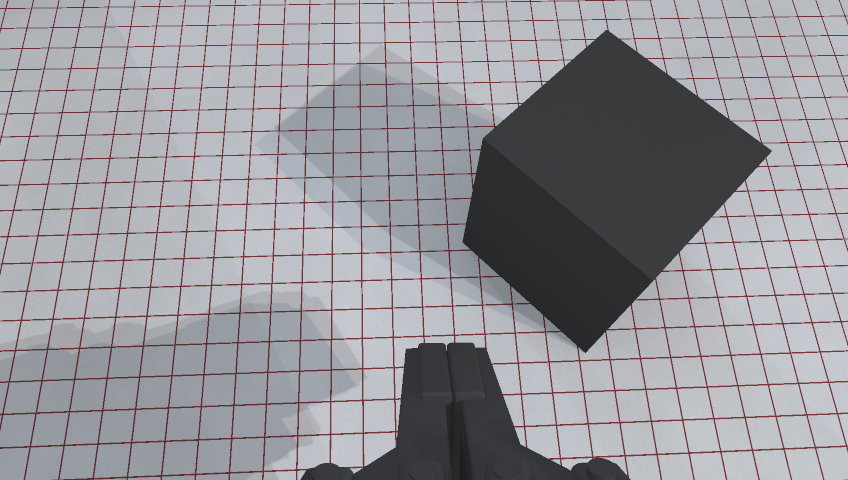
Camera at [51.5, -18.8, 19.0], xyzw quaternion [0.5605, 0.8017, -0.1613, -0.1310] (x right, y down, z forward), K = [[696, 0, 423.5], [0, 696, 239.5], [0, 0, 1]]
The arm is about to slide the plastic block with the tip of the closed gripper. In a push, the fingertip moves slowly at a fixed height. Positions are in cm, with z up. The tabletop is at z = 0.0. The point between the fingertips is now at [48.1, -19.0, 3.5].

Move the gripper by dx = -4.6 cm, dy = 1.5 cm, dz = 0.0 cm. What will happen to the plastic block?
It slides along with almost no turn.

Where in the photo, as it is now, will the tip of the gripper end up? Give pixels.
[565, 232]

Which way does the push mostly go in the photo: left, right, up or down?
up

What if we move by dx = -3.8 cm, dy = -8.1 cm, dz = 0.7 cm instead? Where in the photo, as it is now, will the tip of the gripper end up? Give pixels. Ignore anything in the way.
[190, 127]

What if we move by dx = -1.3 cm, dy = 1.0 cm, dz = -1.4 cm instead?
[496, 364]

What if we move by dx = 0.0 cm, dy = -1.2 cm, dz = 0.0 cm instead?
[394, 368]

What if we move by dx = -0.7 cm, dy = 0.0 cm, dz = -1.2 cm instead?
[453, 371]

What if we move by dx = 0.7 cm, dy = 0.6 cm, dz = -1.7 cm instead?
[453, 439]

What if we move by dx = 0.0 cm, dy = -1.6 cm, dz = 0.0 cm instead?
[377, 362]

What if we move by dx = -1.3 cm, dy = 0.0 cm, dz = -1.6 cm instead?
[458, 352]
